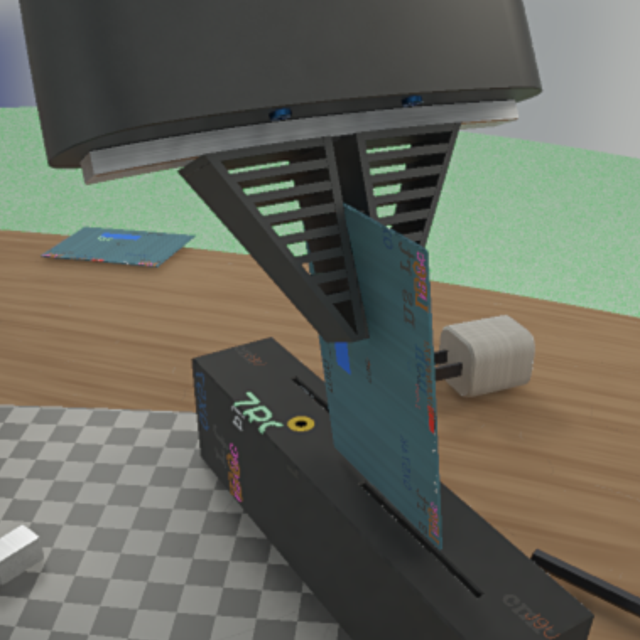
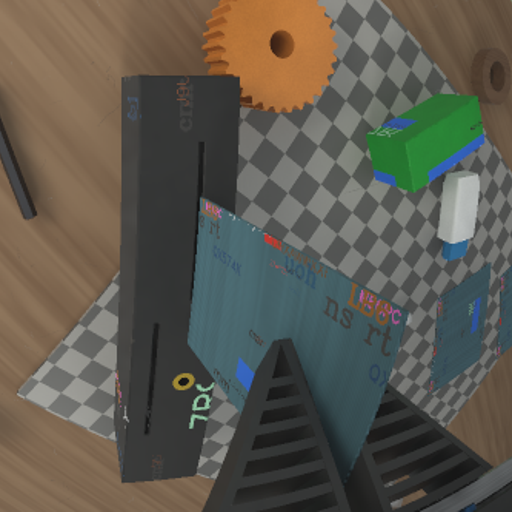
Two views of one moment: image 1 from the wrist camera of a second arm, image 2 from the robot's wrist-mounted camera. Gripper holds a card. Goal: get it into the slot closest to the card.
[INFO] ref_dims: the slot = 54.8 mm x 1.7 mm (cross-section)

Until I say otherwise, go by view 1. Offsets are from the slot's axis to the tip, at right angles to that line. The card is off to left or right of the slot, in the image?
Left
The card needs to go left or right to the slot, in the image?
Right
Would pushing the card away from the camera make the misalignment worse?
Yes
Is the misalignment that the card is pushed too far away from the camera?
Yes
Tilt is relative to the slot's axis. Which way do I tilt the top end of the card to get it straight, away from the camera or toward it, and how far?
Away from the camera, 5 degrees
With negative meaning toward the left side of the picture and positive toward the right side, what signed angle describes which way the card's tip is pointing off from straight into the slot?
+6°
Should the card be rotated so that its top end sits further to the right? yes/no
yes
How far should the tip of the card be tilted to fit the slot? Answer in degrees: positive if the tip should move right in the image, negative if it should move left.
-6°
